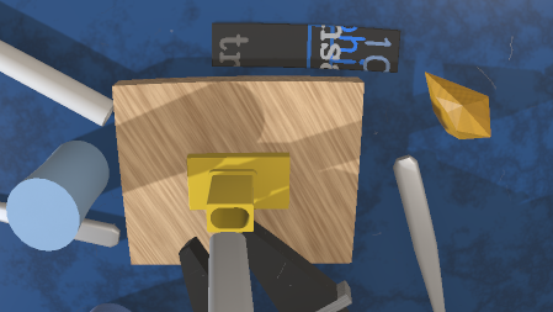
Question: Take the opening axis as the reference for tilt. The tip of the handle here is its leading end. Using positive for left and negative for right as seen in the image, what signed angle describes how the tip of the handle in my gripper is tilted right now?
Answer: 3.4°
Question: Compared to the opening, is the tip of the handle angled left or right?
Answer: Left.
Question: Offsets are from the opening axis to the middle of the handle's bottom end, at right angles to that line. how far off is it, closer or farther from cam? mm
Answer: closer, 2.6 mm
